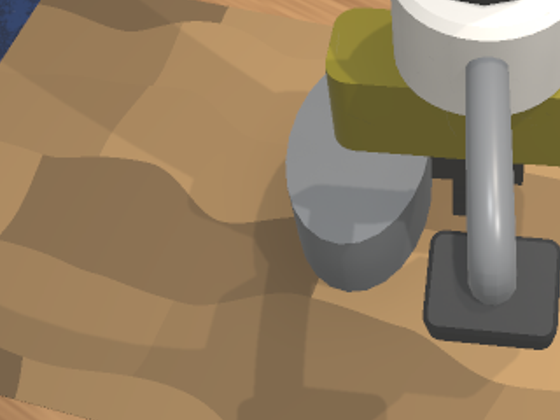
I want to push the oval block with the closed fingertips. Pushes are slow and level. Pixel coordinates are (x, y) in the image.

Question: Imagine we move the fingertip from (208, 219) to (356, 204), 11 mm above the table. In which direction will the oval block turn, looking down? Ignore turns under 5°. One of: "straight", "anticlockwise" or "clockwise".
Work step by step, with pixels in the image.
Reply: In the image, it goes mostly right.
The center of mass is at (362, 170). Projected to the push's height, it's at (363, 182).
The push's line passes below the center of mass.
Pushing right, below the center of mass, turns it counterclockwise.
Answer: anticlockwise
